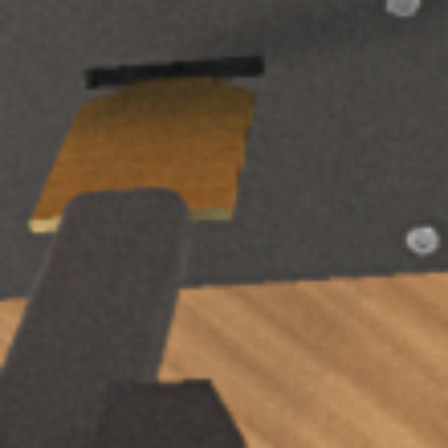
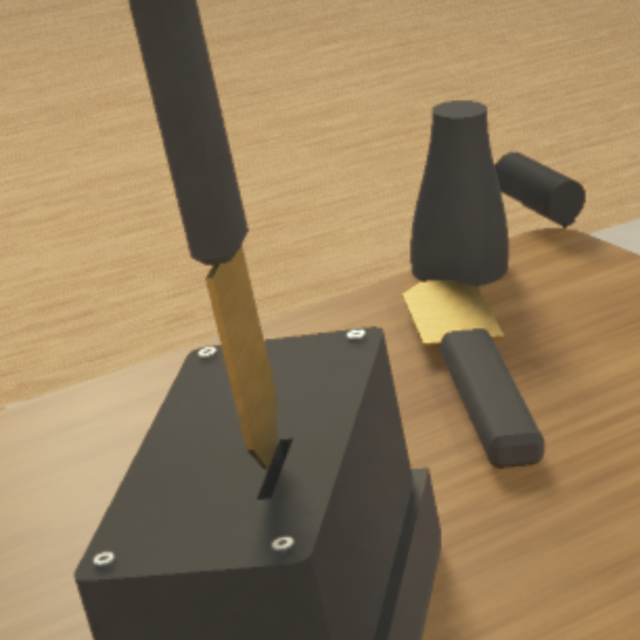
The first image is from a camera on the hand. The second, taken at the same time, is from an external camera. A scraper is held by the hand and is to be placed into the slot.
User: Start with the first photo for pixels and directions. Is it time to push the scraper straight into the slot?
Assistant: Yes. It's lined up and straight, so push it straight in.
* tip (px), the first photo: (174, 81)
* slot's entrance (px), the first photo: (173, 72)
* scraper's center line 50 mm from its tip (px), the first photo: (120, 249)
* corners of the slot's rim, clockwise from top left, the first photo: (82, 68), (263, 55), (265, 75), (85, 89)
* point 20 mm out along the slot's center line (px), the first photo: (154, 131)
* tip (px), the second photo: (270, 458)
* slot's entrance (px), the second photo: (275, 468)
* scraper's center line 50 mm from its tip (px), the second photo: (213, 214)
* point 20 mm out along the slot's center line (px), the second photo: (253, 375)
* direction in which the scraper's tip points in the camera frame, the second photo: [0.22, 0.86, 0.46]
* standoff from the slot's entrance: 2 mm
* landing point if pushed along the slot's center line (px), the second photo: (273, 469)
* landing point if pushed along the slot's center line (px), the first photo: (177, 74)
